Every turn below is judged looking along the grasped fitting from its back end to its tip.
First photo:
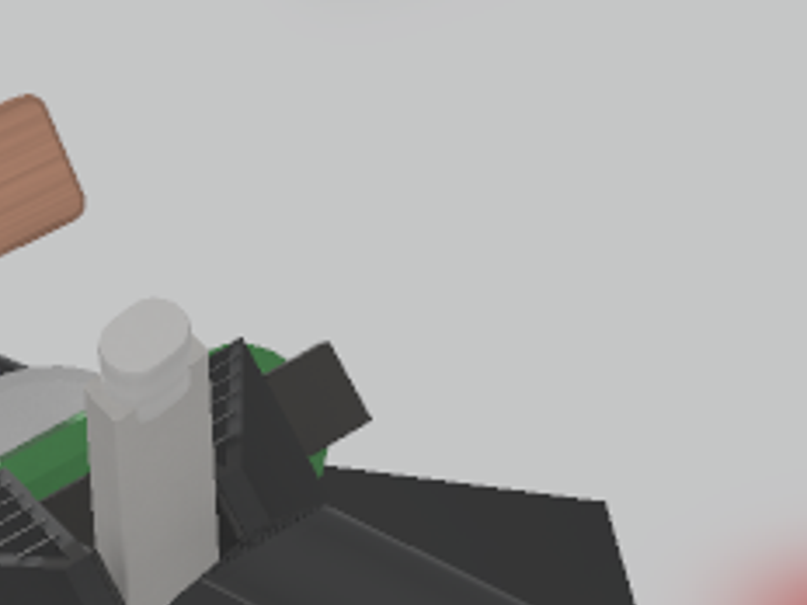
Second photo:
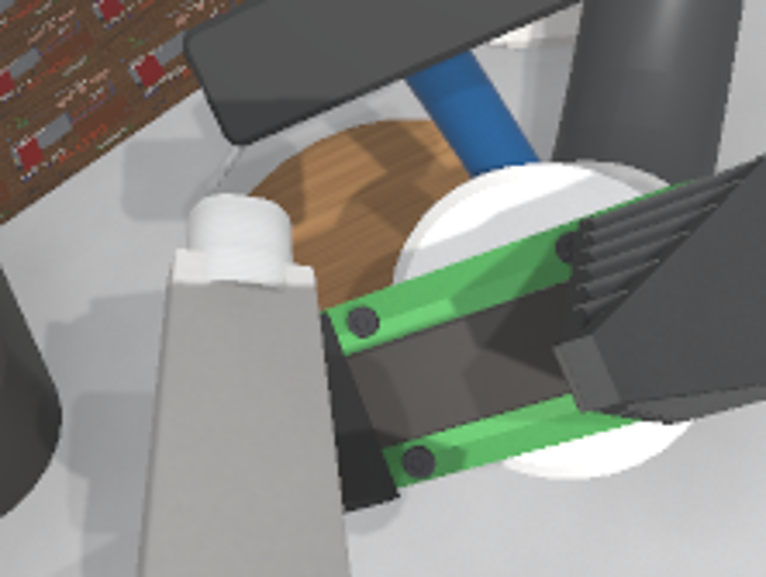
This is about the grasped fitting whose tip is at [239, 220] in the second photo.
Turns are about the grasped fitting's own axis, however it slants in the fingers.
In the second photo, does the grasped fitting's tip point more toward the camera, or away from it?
away
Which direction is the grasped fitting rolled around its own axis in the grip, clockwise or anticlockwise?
clockwise
